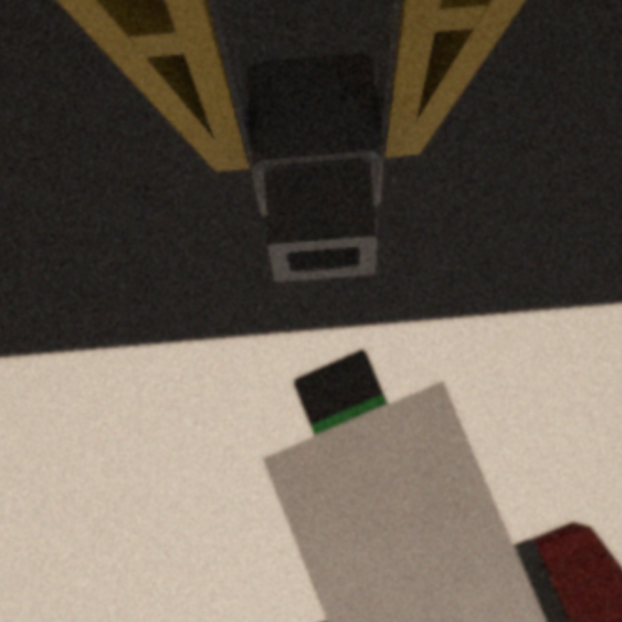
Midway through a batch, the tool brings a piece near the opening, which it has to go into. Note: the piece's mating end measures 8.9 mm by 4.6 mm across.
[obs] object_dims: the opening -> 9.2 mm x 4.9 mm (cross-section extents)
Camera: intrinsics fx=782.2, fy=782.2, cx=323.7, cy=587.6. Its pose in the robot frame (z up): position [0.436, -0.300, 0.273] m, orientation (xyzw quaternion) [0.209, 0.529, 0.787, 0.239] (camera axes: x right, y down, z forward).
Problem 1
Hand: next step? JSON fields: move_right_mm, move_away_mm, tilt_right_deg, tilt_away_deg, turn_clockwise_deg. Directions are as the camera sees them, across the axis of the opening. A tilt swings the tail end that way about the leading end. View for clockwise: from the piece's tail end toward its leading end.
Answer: {"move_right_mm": 0.1, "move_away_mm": 11.7, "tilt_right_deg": -18, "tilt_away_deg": 0, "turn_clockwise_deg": 6}
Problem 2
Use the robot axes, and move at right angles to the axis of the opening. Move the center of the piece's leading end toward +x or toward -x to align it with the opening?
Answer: +x
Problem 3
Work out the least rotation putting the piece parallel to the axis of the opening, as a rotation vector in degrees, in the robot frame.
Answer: [10, 12, 8]
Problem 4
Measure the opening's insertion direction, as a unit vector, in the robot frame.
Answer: [0.27, 0.36, -0.89]
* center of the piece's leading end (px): (330, 370)
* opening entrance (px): (323, 260)
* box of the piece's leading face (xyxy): [292, 347, 366, 391]
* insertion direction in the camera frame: [-0.06, -0.99, 0.11]
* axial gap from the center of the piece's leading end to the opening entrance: 19.6 mm
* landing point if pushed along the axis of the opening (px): (319, 207)
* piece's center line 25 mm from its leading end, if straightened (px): (345, 589)
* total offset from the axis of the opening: 11.7 mm
